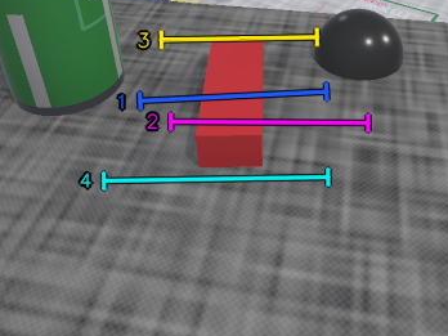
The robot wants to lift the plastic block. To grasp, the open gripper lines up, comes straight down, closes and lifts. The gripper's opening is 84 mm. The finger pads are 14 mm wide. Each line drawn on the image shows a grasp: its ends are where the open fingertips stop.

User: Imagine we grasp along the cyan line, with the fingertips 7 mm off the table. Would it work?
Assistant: No.
